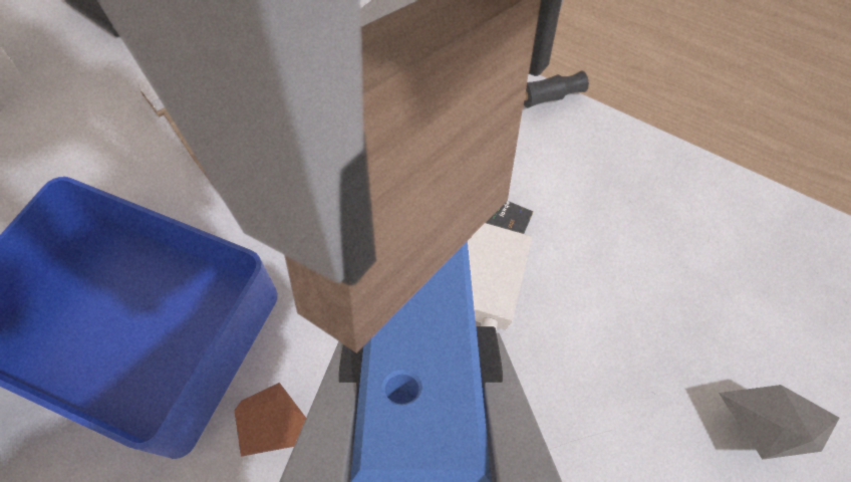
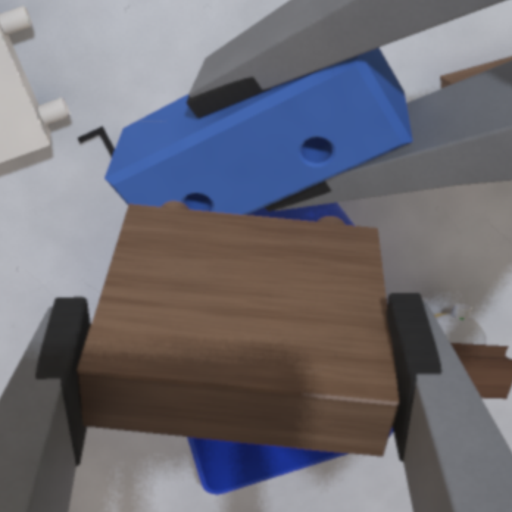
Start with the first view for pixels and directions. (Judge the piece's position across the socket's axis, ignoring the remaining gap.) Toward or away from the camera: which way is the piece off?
Toward the camera

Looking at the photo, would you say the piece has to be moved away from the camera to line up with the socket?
Yes

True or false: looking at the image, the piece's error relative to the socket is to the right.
True

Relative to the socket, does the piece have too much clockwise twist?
Yes.

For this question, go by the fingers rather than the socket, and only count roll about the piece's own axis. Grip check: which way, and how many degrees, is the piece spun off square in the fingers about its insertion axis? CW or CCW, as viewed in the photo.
CW 4°

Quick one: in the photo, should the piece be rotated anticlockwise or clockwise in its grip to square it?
It should be rotated anticlockwise in its grip.

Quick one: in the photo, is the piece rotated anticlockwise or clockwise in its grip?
It's rotated clockwise in its grip.

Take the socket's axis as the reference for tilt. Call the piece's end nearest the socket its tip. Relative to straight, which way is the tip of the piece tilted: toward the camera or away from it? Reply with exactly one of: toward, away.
away

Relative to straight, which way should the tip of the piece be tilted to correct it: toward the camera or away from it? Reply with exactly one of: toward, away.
toward

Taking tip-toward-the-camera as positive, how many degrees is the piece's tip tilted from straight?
-2 degrees
